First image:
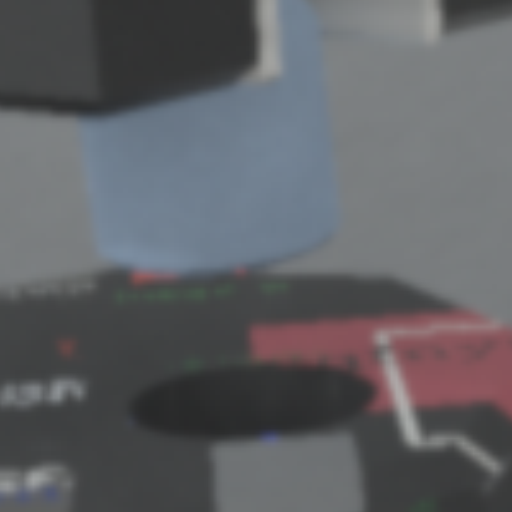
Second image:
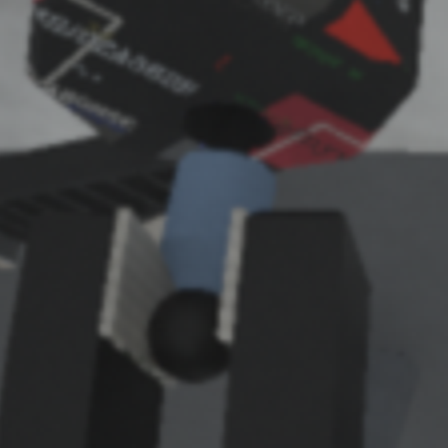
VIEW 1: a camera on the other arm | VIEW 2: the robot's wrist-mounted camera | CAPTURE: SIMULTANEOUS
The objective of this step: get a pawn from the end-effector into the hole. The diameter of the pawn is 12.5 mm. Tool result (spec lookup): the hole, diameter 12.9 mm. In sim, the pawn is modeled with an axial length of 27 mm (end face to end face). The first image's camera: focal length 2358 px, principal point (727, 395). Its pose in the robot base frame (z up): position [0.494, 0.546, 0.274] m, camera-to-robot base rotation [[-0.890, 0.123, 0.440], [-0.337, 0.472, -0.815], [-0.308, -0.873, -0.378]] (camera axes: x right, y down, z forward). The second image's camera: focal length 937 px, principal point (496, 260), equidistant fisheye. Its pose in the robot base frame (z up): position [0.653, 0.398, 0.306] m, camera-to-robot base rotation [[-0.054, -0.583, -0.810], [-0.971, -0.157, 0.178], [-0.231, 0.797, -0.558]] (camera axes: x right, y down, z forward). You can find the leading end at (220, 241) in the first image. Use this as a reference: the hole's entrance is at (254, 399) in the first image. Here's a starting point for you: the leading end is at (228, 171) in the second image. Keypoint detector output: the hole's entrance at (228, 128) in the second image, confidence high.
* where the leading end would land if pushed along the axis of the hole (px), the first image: (233, 382)
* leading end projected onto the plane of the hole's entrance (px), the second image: (237, 117)
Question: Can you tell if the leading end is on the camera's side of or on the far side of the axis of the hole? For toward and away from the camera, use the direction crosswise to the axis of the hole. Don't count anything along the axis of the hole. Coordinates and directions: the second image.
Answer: camera's side
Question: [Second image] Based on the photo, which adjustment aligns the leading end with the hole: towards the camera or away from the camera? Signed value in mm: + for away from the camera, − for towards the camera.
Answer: 3.3
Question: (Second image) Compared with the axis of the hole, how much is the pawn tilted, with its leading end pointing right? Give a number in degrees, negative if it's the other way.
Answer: 3
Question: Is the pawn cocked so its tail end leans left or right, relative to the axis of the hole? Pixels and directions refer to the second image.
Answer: left
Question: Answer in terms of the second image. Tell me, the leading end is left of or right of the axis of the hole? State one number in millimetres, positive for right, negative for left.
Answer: 0.9
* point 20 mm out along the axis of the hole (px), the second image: (206, 272)
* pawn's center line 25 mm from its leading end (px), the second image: (188, 367)
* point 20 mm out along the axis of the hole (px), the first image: (222, 16)
